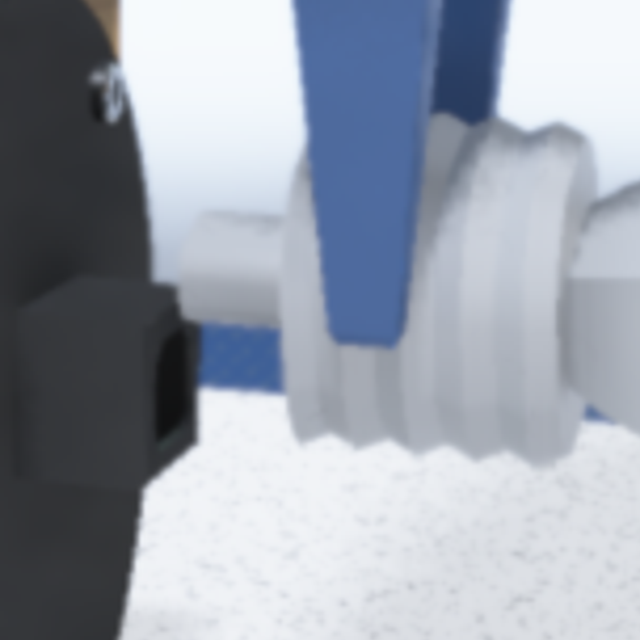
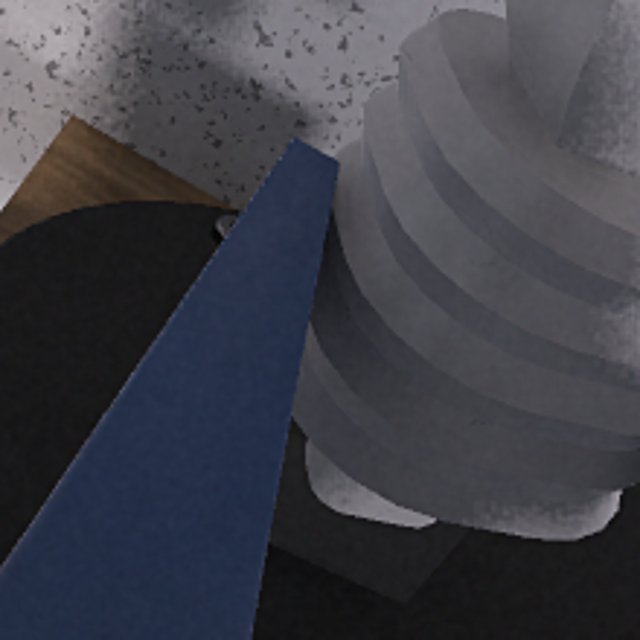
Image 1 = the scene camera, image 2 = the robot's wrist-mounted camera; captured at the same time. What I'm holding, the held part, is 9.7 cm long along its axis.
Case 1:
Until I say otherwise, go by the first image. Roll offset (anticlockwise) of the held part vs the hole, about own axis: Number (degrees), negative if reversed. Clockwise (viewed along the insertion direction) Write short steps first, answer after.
Across its leading end, its midline runs from (191, 228) to (195, 299)
Matched to the hole, that would run from (194, 224) to (192, 303)
So it's rolled about 18° anticlockwise
So: 18
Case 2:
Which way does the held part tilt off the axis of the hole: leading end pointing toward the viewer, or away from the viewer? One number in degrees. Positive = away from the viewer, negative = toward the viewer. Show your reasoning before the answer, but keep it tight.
If it were straight, the held part would be seen about 75° from end-on
It's seen about 76° from end-on
Its rear end leans 76 - 75 = 1° away from the viewer, so its leading end points toward the viewer
So: -1
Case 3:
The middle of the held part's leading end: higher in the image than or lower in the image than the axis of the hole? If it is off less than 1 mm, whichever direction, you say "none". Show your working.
Leading end at (193, 263), hole at (174, 386)
Gap along the axis ≈ 1.4 mm
Pushed straight in, it lands at (180, 262)
Its miss has a component of 123.4 px toward the top of the picture
Scale that way ≈ 9.56 px/mm
Offset = 123.4 / 9.56 = 12.9 mm
So: higher
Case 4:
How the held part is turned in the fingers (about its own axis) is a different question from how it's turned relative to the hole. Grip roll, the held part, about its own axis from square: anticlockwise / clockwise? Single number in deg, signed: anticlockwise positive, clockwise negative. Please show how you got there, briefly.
Across its leading end, its midline runs from (191, 228) to (195, 299)
Square in the fingers, that would run from (194, 224) to (192, 303)
So it's rolled about 18° anticlockwise
So: 18
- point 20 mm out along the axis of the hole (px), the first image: (362, 404)
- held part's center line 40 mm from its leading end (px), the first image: (579, 294)
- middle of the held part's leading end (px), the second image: (368, 484)
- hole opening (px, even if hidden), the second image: (385, 415)
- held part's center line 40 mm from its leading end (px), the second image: (618, 135)
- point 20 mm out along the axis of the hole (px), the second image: (494, 268)
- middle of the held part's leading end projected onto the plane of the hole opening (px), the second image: (361, 494)
